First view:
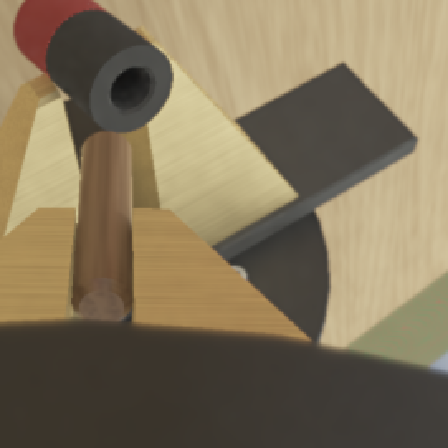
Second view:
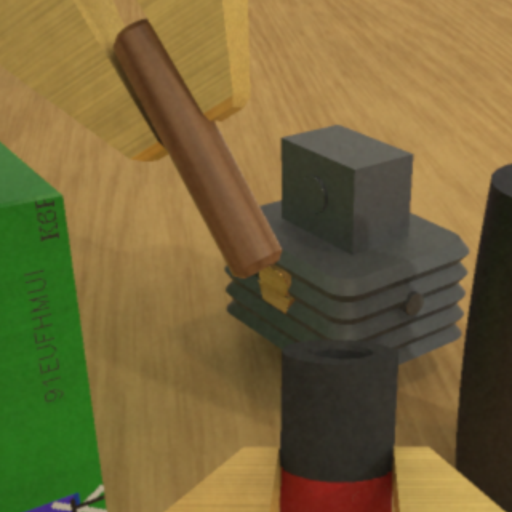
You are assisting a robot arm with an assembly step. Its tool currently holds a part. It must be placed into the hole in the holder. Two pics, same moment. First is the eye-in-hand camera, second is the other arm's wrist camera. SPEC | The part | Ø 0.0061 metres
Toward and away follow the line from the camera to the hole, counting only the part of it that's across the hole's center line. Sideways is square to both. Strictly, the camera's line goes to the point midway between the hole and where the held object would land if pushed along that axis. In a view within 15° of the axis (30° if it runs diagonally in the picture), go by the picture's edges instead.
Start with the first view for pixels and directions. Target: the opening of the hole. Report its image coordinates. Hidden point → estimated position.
(132, 90)

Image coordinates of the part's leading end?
(106, 148)

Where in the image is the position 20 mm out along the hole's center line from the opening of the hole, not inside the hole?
(218, 161)

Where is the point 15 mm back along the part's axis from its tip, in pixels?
(104, 221)

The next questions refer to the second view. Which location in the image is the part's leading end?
(261, 269)

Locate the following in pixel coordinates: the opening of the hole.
(340, 351)

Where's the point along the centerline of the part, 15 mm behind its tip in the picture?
(196, 146)

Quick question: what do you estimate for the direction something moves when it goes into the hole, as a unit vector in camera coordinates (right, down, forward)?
[-0.03, 0.98, 0.22]

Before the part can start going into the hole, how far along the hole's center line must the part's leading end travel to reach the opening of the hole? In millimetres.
8.8 mm

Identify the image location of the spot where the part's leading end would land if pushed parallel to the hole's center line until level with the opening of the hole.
(260, 347)

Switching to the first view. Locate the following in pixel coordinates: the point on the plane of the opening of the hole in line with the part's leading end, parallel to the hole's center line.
(73, 117)

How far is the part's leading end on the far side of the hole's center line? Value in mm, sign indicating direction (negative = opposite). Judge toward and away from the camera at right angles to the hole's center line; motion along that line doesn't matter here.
-4.5

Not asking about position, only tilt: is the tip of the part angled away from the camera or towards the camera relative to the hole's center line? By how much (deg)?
21° away

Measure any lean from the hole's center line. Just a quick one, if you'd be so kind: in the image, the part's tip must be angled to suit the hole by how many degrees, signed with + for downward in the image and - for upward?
+23°

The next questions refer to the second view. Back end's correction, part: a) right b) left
a

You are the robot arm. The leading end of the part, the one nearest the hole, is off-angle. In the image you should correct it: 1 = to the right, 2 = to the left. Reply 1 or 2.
2
